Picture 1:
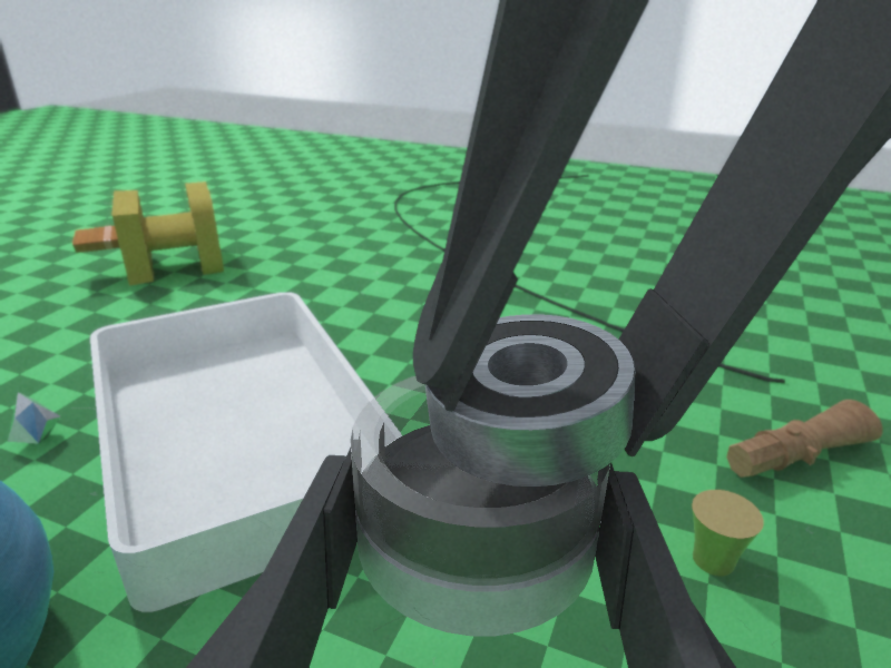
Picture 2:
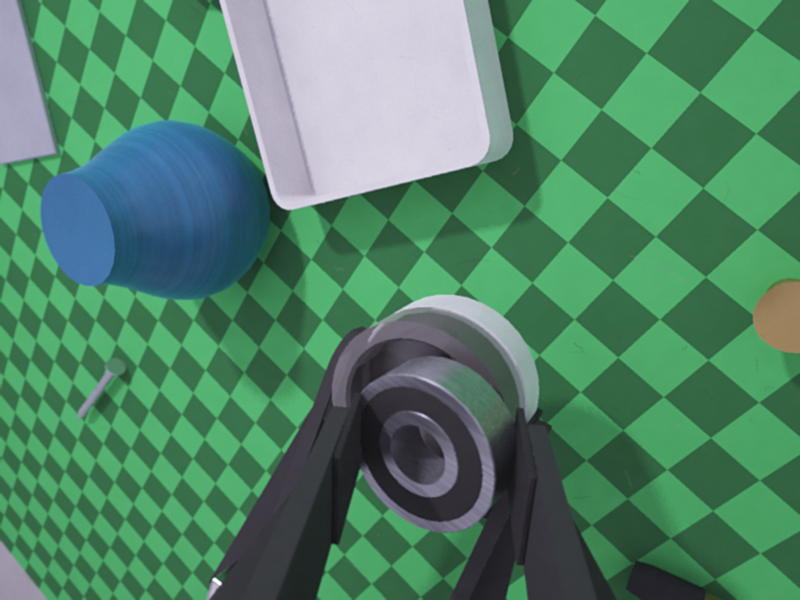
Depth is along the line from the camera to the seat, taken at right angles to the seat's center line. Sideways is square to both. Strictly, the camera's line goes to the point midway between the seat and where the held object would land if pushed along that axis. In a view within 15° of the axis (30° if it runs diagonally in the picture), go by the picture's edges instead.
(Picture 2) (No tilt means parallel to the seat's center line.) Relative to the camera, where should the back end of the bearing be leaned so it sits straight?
Toward the camera

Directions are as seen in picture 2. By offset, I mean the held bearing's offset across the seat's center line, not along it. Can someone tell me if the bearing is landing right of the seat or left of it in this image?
It's landing right of it.

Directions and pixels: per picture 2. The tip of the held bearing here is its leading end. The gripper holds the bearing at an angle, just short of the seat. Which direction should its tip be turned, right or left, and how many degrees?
Left, 5 degrees
